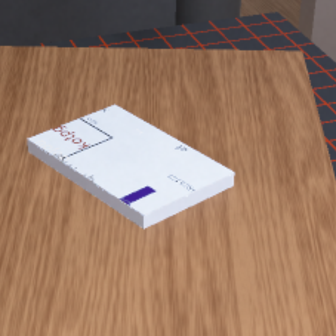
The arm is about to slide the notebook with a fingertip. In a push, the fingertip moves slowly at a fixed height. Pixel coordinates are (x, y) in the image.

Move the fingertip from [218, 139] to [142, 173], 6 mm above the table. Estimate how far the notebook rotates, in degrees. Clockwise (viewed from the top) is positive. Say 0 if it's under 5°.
25
